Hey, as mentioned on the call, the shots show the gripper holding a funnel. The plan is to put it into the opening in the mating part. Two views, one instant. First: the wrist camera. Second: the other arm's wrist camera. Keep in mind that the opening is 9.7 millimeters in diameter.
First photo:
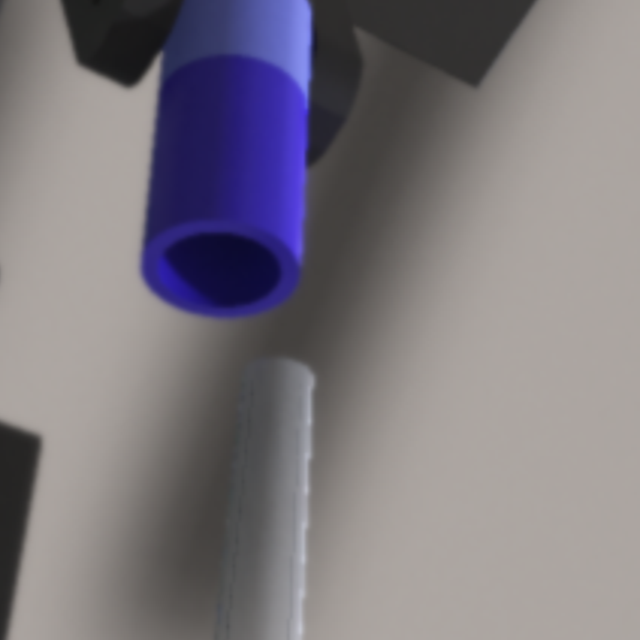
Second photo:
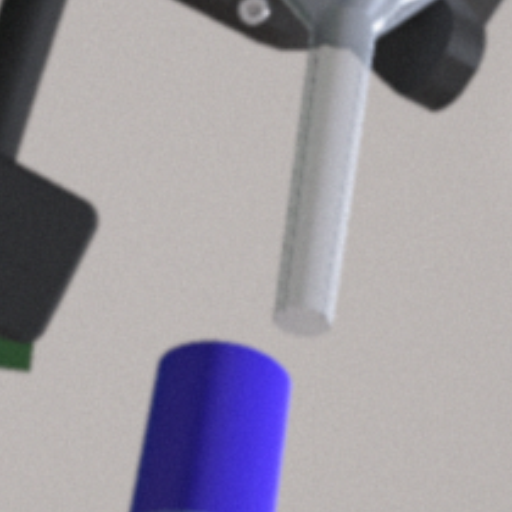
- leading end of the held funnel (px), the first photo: (277, 375)
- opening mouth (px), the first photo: (219, 271)
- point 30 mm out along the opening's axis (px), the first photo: (194, 617)
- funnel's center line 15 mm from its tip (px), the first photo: (264, 549)
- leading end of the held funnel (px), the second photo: (302, 322)
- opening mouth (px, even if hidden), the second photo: (223, 378)
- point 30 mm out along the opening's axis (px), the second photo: (262, 136)
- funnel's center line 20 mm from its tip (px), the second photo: (325, 154)
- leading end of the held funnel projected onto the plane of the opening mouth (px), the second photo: (294, 380)
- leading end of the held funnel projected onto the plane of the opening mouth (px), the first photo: (280, 307)
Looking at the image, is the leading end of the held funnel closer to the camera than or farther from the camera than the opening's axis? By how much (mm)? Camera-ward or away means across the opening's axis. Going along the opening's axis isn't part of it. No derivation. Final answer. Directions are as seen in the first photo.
4.4 mm farther
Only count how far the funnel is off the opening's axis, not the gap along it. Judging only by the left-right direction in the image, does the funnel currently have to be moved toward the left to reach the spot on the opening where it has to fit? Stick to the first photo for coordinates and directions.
Yes
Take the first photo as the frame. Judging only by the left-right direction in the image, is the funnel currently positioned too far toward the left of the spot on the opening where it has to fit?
No
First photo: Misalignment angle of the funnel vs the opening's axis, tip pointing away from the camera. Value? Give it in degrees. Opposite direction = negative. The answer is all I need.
-3
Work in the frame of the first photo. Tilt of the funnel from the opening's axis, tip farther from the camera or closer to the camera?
closer
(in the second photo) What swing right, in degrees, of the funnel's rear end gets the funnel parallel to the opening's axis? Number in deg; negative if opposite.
-1
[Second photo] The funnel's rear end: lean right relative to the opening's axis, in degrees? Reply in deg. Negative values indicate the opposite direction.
1
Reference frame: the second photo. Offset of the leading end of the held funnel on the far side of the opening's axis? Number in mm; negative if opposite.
-1.4
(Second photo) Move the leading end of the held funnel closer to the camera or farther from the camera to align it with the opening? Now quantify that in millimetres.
1.4 mm farther
